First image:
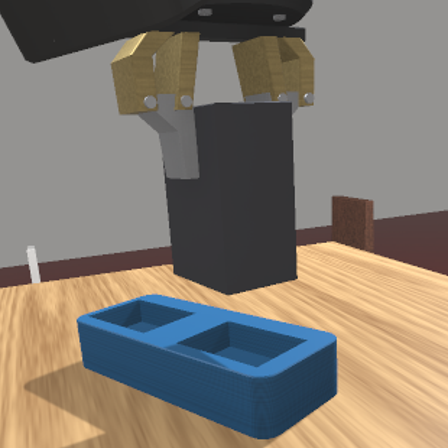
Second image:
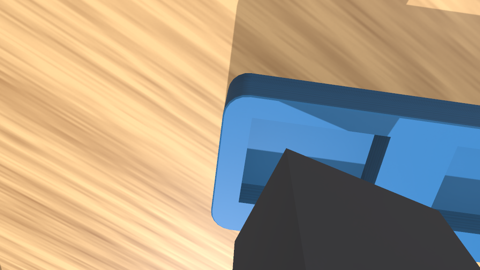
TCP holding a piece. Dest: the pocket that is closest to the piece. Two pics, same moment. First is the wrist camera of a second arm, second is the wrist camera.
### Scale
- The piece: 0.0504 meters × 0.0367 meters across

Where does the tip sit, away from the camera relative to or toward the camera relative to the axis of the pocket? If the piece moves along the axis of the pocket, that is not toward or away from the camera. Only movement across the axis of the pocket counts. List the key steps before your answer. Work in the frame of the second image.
The second image: tip at [332, 225], pocket at [310, 171]
The first image: tip at [232, 277], pocket at [240, 341]
Let g be the gap along the axis, d the offset away from the second image's camera, and s the offset to the right in the second image
s ≈ 2.4 mm
In the second image it looks 17.7 mm out along the axis: 0.53 g + 0.85 d - 0.01 s = 17.7
In the first image it looks 30.2 mm out along the axis: 0.93 g + 0.35 d + 0.11 s = 30.2
Solving: g = 31.8 mm, d = 1.0 mm
So: away

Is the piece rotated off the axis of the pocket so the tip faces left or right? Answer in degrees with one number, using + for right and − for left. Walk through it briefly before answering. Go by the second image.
Tip at [332, 225]
10 mm back along its center line: [339, 248]
If it were straight, that would be at [339, 248]
The difference has a component of 0.0 px left
At about 3.57 px/mm, that's 0.0 / 3.57 = 0.0 mm
Its tail end leans asin(0.0 / 10) = 0° that way
So: 0

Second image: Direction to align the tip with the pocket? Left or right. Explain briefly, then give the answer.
Tip at [332, 225], pocket at [310, 171]
Gap along the axis ≈ 31.7 mm
Pushed straight in, it lands at [317, 172]
Its miss has a component of 6.2 px right
Scale that way ≈ 2.63 px/mm
Offset = 6.2 / 2.63 = 2.4 mm
So: left

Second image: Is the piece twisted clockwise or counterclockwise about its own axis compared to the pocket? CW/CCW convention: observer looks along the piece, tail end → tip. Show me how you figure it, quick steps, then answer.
Across its tip, its midline runs from [260, 197] to [401, 252]
Matched to the pocket, that would run from [253, 215] to [411, 235]
So it's rolled about 16° clockwise
So: clockwise
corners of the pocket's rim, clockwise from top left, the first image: [176, 342], [228, 321], [307, 340], [257, 367]
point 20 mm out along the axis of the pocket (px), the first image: [238, 301]
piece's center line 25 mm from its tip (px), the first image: [229, 223]
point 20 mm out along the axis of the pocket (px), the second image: [318, 201]
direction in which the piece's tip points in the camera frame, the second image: [0.04, -0.43, 0.90]
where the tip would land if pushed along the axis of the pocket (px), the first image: [237, 340]

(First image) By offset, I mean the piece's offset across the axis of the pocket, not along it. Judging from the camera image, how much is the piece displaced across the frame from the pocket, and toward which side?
1.9 mm toward the left

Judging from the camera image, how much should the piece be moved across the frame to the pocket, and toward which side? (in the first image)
1.9 mm toward the right
